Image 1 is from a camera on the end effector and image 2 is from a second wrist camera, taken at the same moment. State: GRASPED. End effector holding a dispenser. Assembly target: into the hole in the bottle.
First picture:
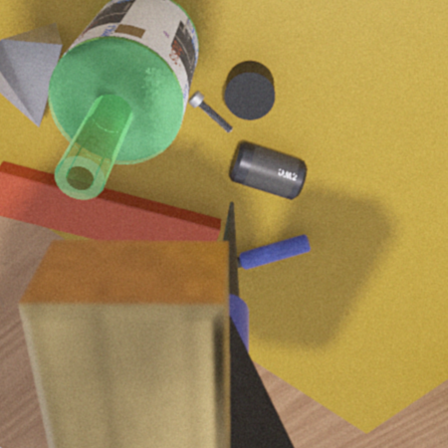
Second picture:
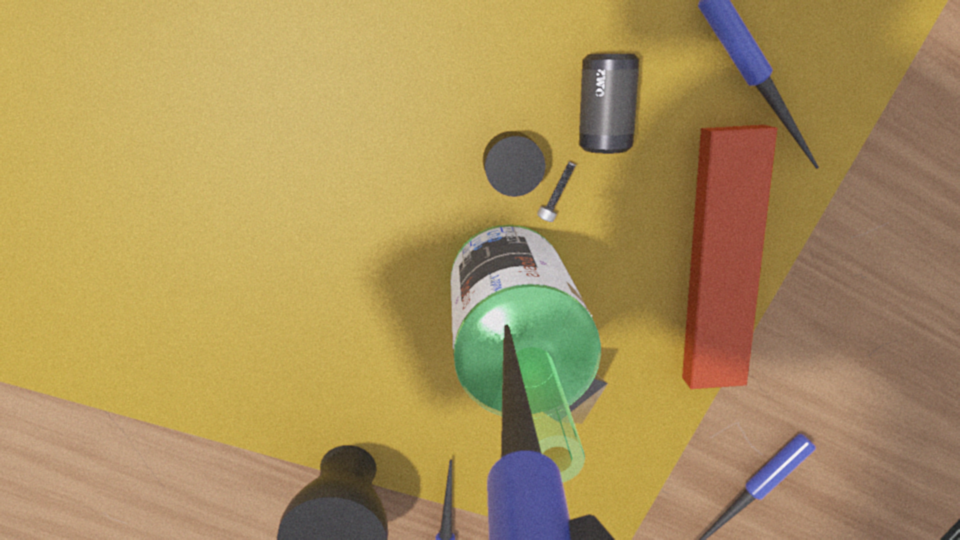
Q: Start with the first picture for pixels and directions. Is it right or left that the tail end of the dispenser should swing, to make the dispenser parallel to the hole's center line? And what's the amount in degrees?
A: right, 1°

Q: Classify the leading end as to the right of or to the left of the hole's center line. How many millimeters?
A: right, 41 mm

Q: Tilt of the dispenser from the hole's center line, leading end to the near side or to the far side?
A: far side
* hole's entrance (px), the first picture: [79, 178]
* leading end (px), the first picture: [231, 203]
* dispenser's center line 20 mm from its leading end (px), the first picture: [229, 243]
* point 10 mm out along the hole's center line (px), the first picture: [70, 196]
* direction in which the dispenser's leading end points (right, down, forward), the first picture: [-0.02, -0.48, 0.88]
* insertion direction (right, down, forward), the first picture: [-0.02, -0.52, 0.85]
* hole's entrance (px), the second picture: [556, 459]
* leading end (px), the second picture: [506, 326]
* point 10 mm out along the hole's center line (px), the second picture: [563, 487]
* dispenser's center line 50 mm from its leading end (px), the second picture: [526, 502]
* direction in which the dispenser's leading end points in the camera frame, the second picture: [-0.01, -0.37, 0.93]
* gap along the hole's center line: 11 mm
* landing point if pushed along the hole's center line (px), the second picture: [501, 305]
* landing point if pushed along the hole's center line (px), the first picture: [233, 183]
